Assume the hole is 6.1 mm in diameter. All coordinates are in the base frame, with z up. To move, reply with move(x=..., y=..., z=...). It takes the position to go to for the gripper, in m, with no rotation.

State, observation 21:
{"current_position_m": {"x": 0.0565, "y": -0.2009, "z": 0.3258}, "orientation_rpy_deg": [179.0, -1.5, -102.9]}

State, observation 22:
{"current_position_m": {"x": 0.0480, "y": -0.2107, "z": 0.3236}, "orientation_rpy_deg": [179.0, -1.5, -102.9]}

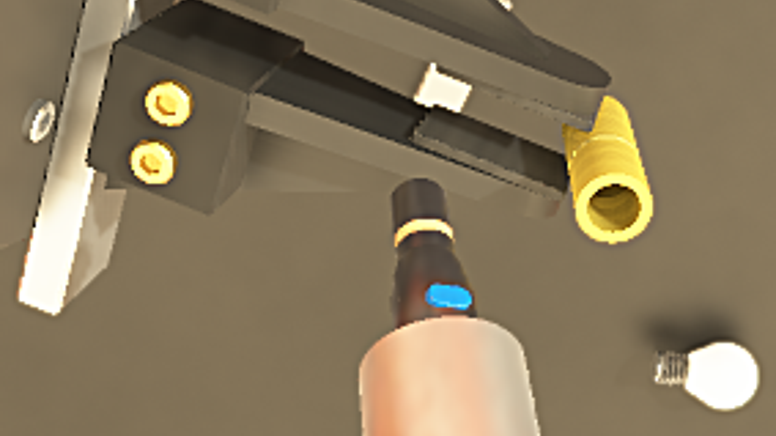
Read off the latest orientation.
[179.0, -1.5, -102.9]
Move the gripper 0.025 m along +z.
move(x=0.0480, y=-0.2107, z=0.3486)
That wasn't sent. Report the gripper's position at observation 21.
{"x": 0.0565, "y": -0.2009, "z": 0.3258}
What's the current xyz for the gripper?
{"x": 0.0480, "y": -0.2107, "z": 0.3236}
